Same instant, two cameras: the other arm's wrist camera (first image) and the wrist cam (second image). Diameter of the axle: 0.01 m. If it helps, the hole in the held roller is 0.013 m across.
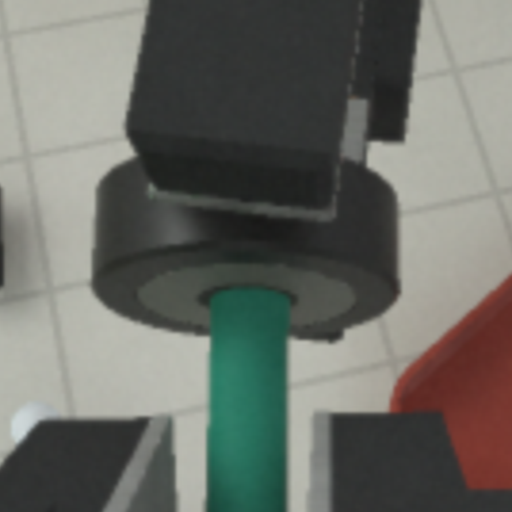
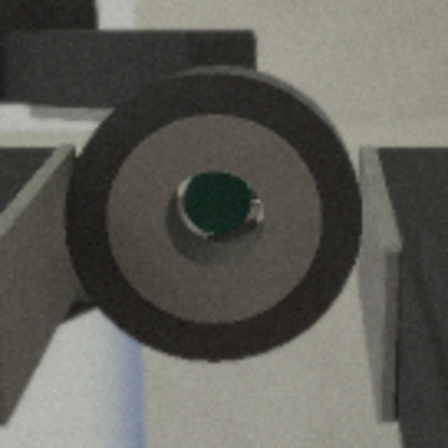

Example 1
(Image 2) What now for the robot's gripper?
It's lined up and straight, so guide it straight on.
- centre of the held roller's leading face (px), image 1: (247,300)
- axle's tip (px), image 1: (250,300)
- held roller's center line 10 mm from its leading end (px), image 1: (249,227)
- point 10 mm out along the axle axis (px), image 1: (251,226)
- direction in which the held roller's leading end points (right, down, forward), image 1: [0.02, 0.96, -0.27]
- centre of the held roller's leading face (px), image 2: (222,198)
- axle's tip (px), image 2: (217,200)
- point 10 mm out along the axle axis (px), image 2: (210,217)
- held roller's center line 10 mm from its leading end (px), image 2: (216,214)
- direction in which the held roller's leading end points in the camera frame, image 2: [-0.05, -0.09, 0.99]
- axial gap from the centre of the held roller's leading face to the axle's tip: 0.3 mm
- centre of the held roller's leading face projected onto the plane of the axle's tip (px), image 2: (222,197)
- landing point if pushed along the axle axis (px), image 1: (247,302)
